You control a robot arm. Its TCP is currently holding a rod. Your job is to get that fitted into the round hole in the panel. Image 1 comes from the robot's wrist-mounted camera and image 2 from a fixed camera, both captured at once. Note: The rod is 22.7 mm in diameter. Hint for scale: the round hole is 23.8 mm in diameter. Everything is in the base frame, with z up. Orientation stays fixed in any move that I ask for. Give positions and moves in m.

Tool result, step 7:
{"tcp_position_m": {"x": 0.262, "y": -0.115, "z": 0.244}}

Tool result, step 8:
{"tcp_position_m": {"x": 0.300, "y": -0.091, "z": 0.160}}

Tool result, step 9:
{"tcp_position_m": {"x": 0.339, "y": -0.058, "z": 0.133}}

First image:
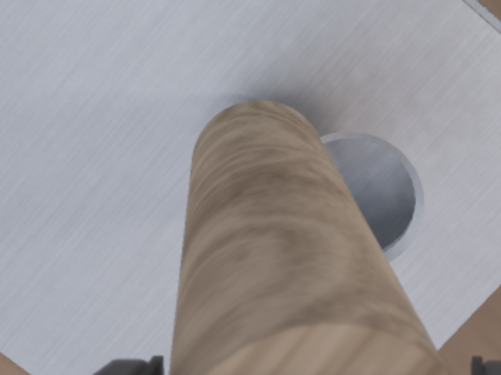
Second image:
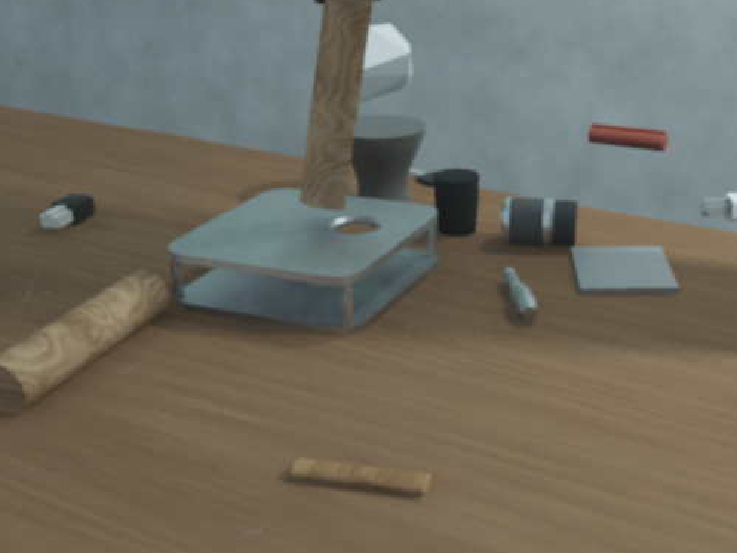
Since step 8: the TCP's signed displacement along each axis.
{"x": 0.039, "y": 0.033, "z": -0.027}

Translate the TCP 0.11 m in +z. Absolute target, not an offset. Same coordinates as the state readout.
{"x": 0.339, "y": -0.058, "z": 0.243}
